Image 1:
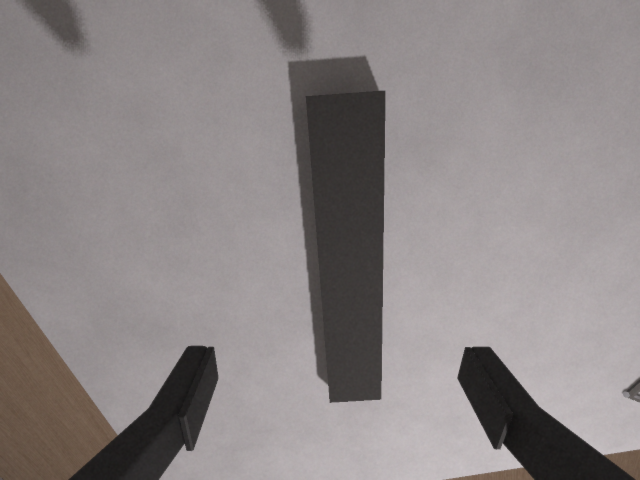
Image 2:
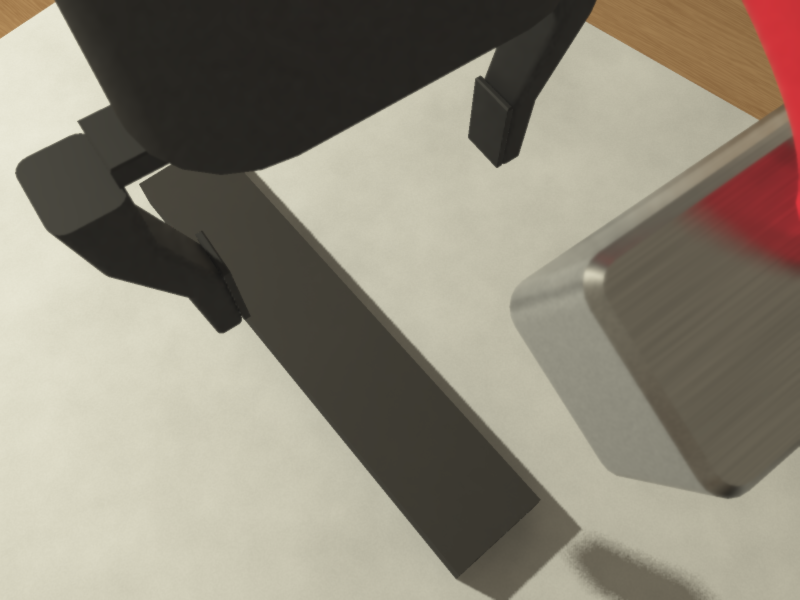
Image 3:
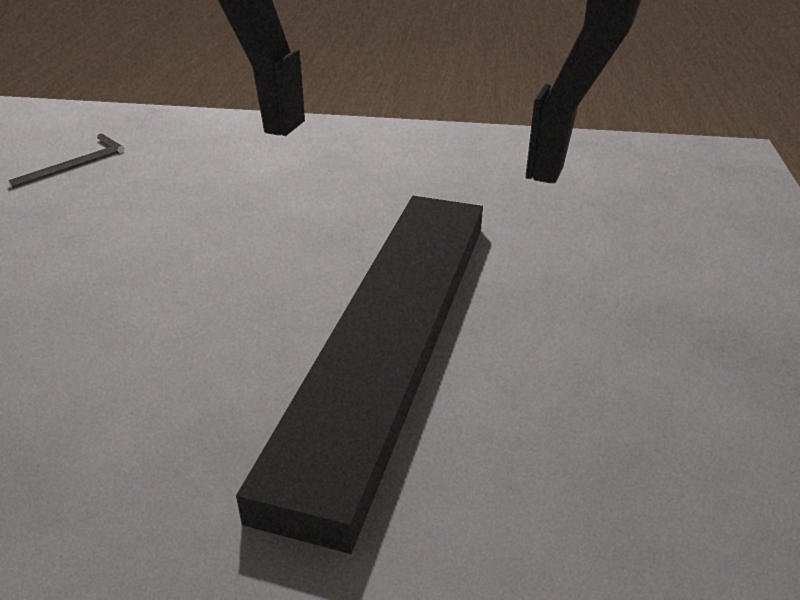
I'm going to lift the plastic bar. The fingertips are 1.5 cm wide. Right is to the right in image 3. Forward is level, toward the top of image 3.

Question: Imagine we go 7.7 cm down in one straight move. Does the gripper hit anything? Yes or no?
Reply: No
